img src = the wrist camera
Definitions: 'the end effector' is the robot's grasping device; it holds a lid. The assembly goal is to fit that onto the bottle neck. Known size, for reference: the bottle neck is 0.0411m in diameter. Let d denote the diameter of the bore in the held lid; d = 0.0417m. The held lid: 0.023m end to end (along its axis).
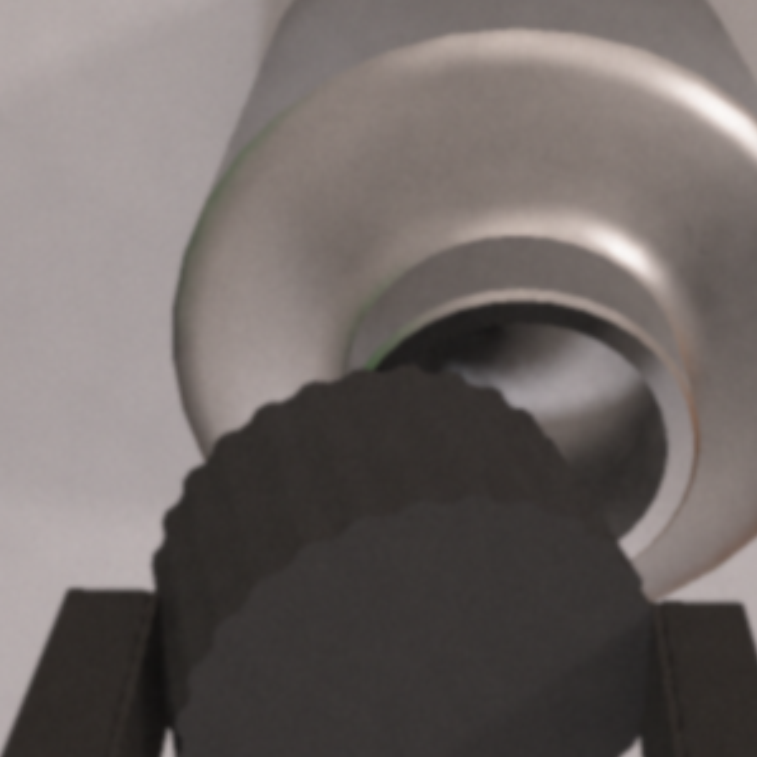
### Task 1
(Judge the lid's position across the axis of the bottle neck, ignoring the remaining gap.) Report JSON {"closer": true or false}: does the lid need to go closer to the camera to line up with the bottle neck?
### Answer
{"closer": true}
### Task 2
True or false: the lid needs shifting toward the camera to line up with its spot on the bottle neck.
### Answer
True
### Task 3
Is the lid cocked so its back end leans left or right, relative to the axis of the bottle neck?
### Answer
Right
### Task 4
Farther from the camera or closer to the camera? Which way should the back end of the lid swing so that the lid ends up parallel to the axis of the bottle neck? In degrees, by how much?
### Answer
Farther, 1°
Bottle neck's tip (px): [519, 454]
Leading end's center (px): [370, 557]
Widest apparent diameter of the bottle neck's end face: 348 px
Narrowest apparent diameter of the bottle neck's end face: 293 px
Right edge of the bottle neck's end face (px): [693, 457]
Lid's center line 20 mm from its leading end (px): [419, 685]
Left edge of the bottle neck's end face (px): [345, 451]
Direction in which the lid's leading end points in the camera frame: [-0.28, -0.37, 0.89]
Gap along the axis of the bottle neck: 13.4 mm
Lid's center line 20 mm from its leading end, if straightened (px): [357, 693]
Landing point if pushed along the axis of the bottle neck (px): [377, 482]
